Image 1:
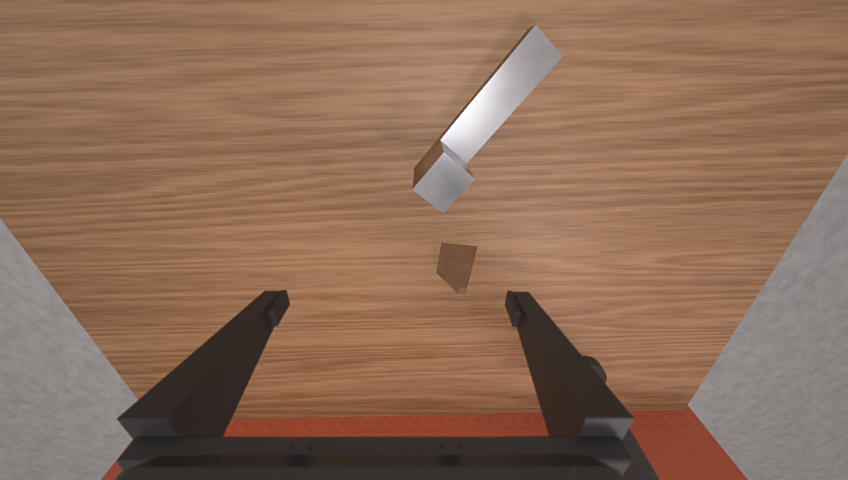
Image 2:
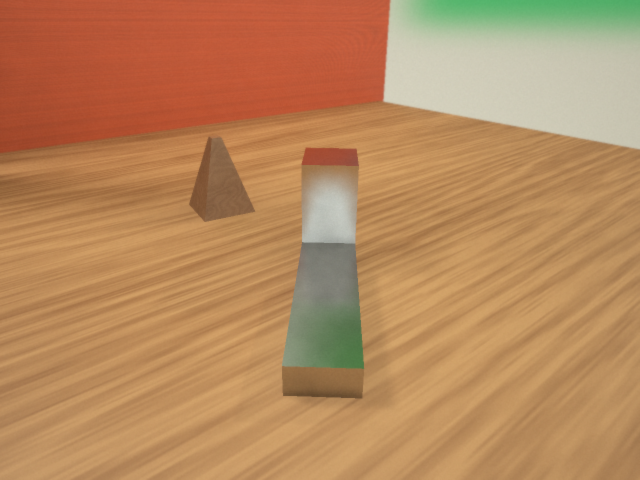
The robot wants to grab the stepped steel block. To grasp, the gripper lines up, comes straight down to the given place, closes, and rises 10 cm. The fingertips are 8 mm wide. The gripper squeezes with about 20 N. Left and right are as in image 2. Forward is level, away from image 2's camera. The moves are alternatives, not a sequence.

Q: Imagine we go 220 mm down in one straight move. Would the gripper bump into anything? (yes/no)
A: yes

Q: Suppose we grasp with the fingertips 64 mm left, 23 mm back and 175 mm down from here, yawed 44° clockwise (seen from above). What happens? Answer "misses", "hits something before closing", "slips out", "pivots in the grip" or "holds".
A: hits something before closing

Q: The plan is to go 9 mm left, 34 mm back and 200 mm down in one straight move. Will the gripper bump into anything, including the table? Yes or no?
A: No

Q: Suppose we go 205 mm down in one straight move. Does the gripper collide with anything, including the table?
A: Yes
